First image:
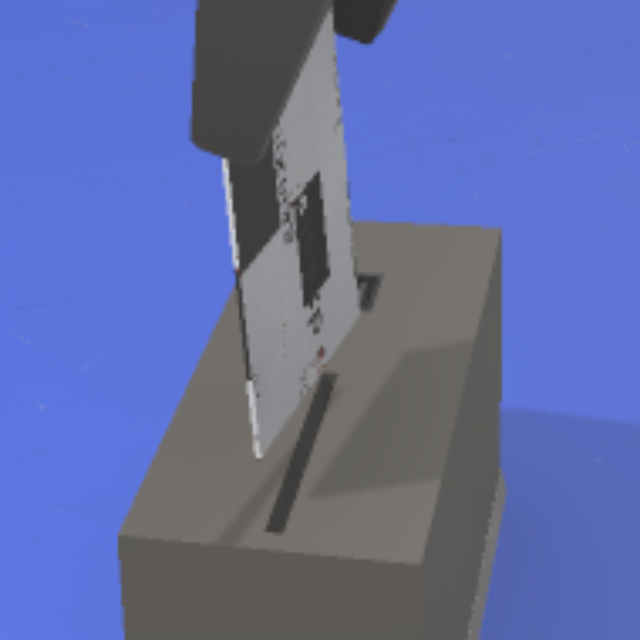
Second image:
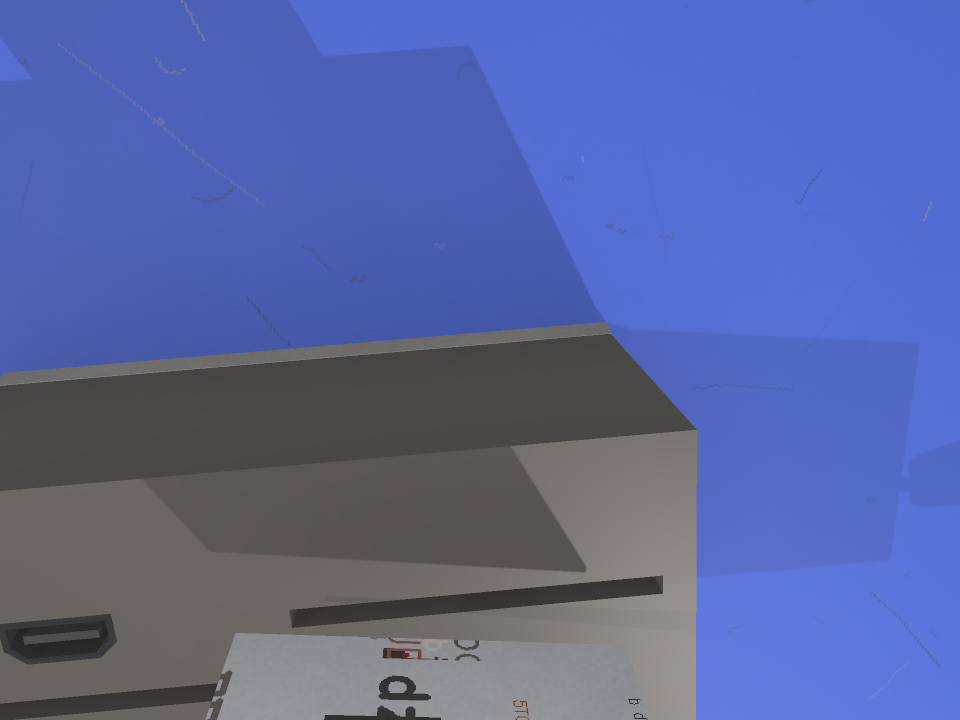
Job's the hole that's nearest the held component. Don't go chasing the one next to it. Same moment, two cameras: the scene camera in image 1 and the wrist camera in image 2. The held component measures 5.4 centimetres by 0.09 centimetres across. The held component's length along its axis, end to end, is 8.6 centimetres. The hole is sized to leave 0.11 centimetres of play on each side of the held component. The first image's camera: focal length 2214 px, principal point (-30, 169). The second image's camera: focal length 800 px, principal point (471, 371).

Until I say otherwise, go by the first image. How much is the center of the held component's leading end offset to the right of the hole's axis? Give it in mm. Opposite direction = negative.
1.6

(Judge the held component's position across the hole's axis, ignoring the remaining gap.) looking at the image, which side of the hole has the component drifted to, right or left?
right

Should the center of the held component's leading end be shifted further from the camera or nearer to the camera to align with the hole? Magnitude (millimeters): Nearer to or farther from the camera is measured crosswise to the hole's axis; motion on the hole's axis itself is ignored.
Nearer, 6.4 mm

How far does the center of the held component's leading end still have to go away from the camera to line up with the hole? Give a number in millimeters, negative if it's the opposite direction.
-6.4

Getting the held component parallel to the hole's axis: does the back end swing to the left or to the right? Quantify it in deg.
Right, 3.5°

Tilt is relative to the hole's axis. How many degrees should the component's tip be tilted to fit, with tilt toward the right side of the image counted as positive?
-3.5°

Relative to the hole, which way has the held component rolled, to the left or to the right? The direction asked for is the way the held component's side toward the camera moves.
Left

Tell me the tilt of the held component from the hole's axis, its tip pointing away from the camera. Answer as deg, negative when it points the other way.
-0.4
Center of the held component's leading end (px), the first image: (310, 383)
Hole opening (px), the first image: (303, 447)
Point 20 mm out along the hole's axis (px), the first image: (300, 346)
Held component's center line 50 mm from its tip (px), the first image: (284, 120)
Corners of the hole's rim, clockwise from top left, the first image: (322, 372), (338, 373), (283, 534), (264, 532)
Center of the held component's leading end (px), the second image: (433, 640)
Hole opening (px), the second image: (477, 601)
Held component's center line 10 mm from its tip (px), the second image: (434, 692)
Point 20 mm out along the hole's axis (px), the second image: (485, 689)
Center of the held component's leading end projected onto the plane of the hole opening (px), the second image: (433, 603)
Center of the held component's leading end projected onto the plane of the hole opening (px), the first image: (312, 429)

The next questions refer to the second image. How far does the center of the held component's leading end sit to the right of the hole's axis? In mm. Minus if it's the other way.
-6.6

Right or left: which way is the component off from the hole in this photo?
It's off to the left.
